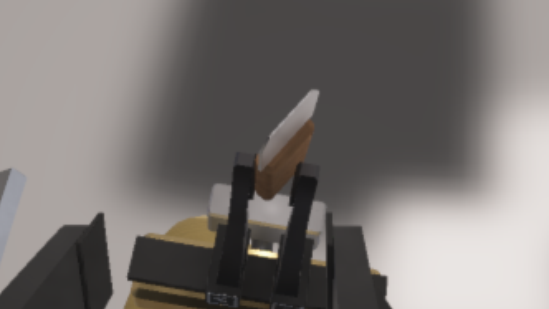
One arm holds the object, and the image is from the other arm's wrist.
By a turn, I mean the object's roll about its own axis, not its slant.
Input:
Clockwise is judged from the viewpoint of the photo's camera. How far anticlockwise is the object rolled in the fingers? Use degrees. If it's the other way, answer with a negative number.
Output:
-32
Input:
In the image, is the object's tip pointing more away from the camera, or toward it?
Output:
Toward
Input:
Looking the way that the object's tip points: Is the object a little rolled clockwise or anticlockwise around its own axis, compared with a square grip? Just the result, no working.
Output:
Anticlockwise
